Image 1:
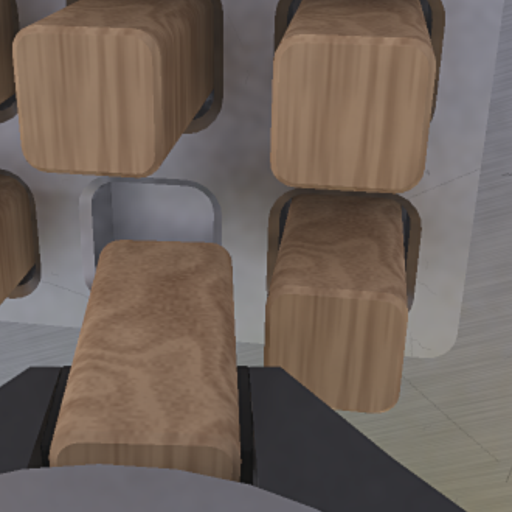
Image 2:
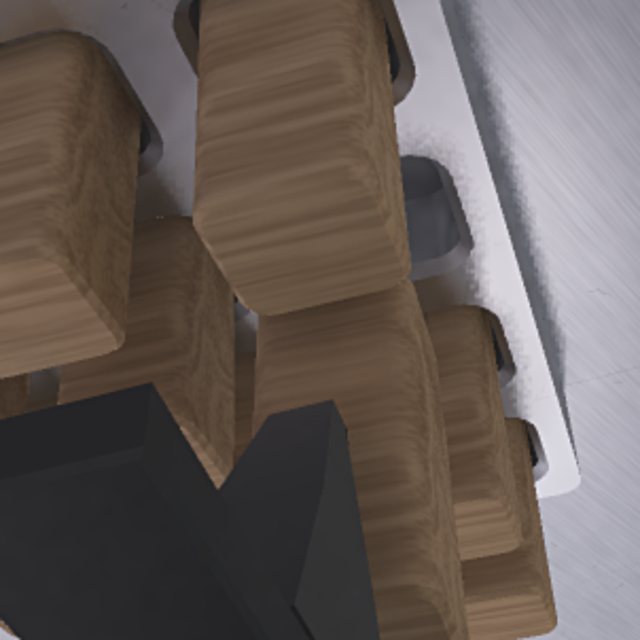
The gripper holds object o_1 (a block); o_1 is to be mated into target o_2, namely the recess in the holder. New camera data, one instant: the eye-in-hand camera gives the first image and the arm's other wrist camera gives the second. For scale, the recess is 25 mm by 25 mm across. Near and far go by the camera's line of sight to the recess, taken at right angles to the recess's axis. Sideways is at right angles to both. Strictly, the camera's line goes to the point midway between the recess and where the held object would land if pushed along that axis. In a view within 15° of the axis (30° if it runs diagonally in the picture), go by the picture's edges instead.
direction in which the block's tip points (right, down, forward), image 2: [-0.03, -0.69, 0.72]
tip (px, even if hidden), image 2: [349, 335]
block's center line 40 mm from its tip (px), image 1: [151, 446]
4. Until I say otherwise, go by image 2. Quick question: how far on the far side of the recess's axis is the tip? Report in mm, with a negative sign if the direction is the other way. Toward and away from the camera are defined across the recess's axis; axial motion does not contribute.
-8.1
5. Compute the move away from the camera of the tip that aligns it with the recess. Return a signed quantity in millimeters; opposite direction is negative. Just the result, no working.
+8.1
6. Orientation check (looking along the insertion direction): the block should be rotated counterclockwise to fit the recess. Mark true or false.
True
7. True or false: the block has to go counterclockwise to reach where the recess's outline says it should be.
True.
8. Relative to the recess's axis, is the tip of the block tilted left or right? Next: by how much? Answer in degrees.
right, 1 degree
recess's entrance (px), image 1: [150, 246]
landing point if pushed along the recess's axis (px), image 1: [195, 235]
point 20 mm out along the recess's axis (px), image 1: [124, 290]
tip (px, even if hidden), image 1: [165, 297]
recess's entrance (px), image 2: [374, 229]
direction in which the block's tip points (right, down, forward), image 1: [0.00, -0.46, 0.89]
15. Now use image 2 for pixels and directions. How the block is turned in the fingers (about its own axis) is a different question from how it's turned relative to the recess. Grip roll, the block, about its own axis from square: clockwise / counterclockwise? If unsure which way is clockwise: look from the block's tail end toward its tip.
clockwise
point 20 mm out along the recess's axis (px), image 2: [383, 328]
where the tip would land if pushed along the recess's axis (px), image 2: [340, 197]
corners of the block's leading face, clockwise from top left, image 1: [105, 242], [227, 245], [222, 349], [107, 345]
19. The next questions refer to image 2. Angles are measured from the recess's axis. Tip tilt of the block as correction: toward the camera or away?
As correction, the tip should be tilted 10° toward the camera.
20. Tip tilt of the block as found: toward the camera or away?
As found, the tip is tilted 10° away from the camera.
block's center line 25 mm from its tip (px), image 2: [354, 470]
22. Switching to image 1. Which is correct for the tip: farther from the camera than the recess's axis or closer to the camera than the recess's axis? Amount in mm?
closer, 6.7 mm
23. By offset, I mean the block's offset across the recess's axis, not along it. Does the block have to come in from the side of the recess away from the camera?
No
